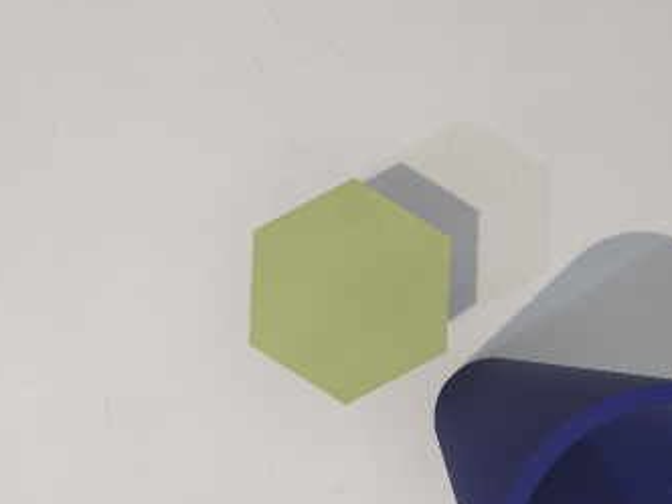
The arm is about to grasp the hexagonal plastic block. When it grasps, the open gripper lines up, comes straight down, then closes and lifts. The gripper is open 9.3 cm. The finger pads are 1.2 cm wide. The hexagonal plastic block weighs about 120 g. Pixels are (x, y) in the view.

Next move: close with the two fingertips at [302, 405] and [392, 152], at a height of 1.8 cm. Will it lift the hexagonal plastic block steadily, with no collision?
Yes
